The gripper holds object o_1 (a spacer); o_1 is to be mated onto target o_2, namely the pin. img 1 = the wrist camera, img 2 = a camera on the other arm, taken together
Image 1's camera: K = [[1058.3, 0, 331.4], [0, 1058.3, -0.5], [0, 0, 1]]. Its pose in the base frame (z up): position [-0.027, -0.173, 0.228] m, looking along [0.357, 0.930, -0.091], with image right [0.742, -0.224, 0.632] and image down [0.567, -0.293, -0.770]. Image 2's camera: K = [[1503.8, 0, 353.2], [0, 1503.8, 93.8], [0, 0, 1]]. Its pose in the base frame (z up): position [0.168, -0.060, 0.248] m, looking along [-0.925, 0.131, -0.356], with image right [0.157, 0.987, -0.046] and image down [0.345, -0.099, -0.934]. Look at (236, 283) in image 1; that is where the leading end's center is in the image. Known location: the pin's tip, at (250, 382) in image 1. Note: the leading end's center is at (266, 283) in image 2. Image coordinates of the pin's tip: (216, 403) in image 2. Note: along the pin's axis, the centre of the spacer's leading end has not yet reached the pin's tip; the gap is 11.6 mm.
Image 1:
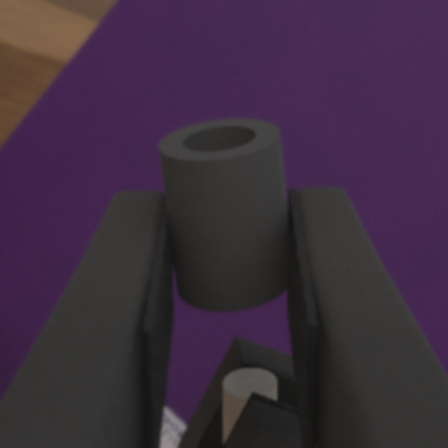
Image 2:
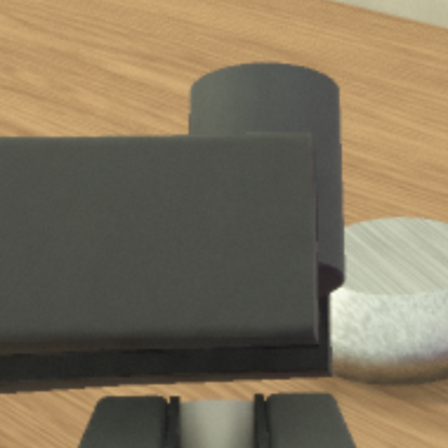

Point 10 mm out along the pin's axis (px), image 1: (250, 311)
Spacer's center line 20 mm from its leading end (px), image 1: (219, 141)
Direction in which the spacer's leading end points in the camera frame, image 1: [0.09, 0.97, 0.21]
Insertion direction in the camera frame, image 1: [-0.02, 0.98, 0.19]
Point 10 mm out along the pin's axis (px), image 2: (216, 299)
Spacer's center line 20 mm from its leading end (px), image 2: (264, 97)
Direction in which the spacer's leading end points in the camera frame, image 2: [0.03, 0.92, -0.40]
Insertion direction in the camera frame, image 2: [0.03, 0.95, -0.30]
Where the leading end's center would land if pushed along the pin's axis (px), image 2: (268, 404)
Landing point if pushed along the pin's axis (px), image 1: (236, 363)
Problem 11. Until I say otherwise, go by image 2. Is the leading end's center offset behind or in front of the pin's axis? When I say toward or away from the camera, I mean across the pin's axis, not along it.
Behind
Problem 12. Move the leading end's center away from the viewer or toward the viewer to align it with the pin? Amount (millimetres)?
Toward, 1 mm
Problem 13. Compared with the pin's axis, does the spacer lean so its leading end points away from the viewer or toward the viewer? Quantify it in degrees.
Toward, 6°
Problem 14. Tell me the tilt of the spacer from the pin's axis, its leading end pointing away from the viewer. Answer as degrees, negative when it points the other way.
-6
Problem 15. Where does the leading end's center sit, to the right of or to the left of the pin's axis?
Right
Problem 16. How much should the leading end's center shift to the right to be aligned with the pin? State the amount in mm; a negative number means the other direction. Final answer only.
-5
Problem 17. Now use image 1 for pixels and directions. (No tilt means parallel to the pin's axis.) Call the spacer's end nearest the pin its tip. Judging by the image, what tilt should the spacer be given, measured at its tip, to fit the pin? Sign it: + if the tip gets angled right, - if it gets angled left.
-6°
